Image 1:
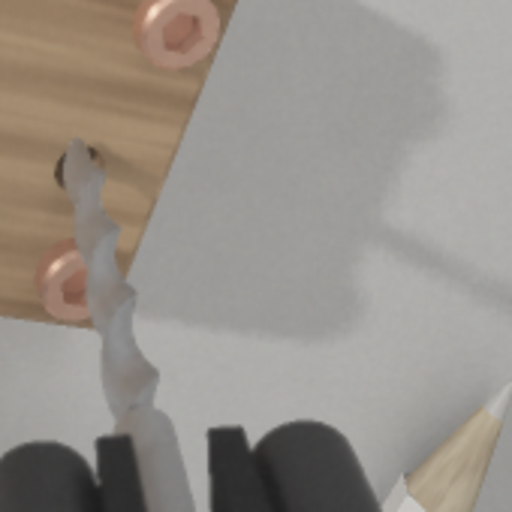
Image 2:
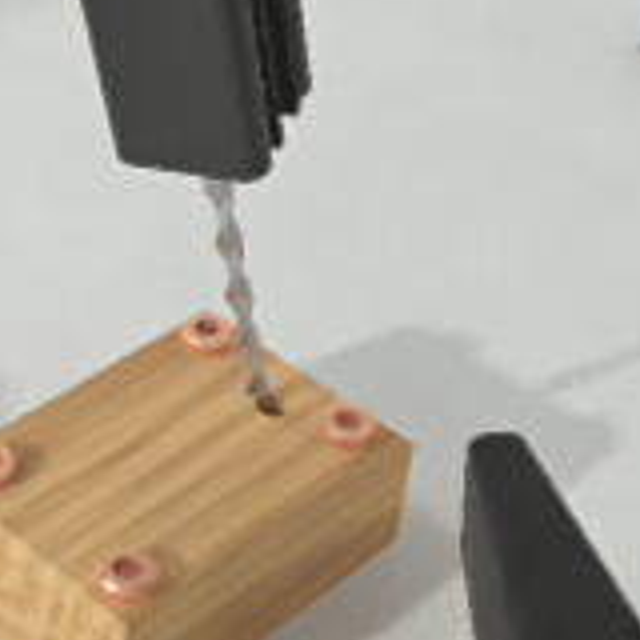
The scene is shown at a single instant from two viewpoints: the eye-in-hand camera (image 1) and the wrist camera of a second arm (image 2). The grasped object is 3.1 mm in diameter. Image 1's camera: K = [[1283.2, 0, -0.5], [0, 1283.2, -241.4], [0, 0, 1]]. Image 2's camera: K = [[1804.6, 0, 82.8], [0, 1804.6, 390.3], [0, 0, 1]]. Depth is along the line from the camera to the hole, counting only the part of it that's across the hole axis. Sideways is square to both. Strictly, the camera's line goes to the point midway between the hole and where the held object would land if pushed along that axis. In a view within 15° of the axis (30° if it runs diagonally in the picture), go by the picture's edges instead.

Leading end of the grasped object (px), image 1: [80, 156]
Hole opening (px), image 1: [79, 169]
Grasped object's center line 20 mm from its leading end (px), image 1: [114, 304]
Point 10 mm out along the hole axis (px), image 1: [126, 248]
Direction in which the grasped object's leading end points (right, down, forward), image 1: [-0.04, -0.13, 0.99]
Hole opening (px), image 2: [272, 405]
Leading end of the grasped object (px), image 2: [256, 392]
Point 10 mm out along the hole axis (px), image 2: [281, 336]
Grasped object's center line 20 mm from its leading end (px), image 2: [233, 270]
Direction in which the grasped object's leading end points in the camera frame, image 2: [0.19, 0.64, 0.74]
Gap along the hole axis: 1.4 mm
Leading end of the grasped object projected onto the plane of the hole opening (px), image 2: [255, 402]
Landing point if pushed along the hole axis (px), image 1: [74, 146]
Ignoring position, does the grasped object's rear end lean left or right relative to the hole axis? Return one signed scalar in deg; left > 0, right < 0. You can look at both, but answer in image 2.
10.9
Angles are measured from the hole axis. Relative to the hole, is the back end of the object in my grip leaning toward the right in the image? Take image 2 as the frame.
No
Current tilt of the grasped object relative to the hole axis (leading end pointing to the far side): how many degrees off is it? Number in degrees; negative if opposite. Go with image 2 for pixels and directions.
10.7
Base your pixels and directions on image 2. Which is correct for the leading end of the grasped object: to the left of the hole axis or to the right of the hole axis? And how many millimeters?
2.0 mm left
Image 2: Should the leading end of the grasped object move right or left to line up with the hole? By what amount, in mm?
2.0 mm right
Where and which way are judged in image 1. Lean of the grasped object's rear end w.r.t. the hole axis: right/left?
Left
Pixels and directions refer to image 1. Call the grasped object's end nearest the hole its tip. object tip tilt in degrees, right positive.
8.3
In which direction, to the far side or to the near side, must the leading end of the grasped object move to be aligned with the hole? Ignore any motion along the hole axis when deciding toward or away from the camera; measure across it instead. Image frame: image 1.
Far side
